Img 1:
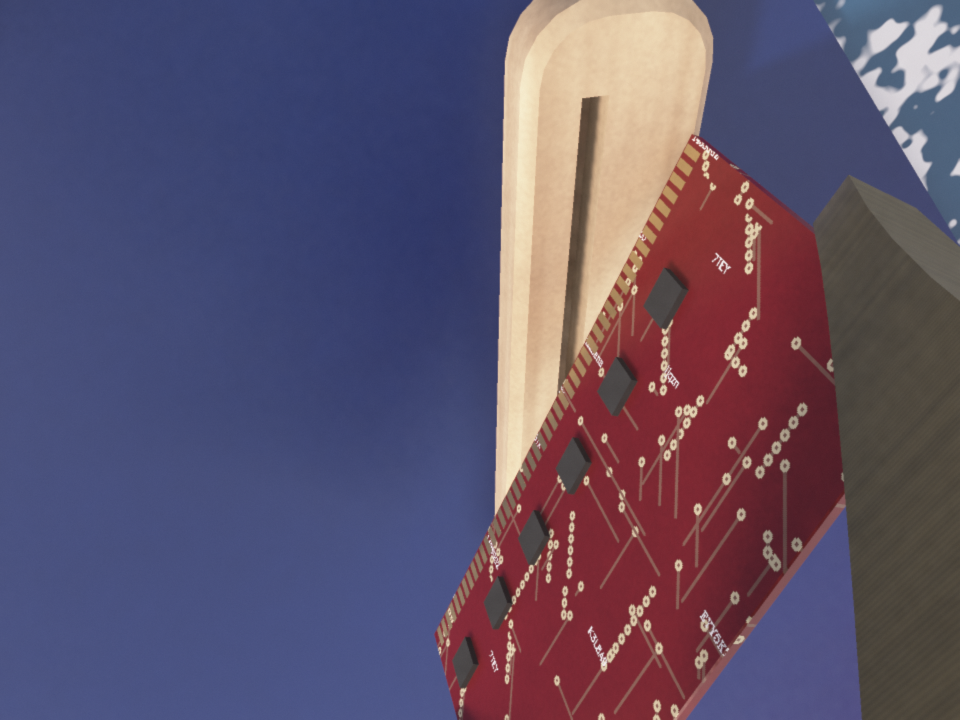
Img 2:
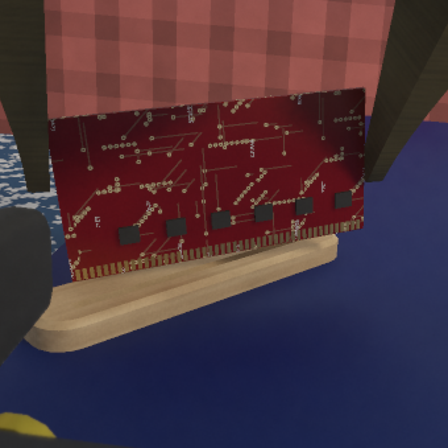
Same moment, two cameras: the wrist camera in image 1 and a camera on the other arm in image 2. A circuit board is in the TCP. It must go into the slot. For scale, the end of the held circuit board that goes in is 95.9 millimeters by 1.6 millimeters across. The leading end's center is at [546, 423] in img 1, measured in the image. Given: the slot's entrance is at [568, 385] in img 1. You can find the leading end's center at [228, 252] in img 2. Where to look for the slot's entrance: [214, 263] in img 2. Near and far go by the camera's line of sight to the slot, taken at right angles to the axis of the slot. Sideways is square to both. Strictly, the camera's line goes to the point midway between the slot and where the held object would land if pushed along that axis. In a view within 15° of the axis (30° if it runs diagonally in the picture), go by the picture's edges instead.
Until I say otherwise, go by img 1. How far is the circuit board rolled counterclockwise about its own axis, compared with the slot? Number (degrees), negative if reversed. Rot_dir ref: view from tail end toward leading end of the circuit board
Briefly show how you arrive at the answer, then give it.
Across its leading end, its midline runs from [442, 624] to [687, 152]
Matched to the slot, that would run from [543, 614] to [552, 141]
So it's rolled about 24° clockwise
Answer: -24

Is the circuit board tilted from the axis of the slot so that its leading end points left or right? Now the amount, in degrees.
left, 2°

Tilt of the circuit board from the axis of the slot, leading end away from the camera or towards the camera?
away

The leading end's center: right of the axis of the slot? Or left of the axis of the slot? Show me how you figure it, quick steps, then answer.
Leading end at [546, 423], slot at [568, 385]
Gap along the axis ≈ 5.5 mm
Pushed straight in, it lands at [536, 398]
Its miss has a component of 34.4 px left
Scale that way ≈ 6.34 px/mm
Offset = 34.4 / 6.34 = 5.4 mm
Answer: left
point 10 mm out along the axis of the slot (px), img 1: [589, 430]
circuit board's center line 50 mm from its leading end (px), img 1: [689, 702]
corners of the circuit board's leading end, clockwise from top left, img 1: [682, 150], [692, 154], [447, 624], [438, 623]
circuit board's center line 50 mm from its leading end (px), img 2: [218, 103]
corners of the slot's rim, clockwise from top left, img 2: [72, 303], [313, 231], [320, 234], [78, 307]
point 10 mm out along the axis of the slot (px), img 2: [215, 235]
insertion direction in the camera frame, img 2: [-0.09, 0.95, 0.30]
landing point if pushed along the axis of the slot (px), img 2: [228, 267]
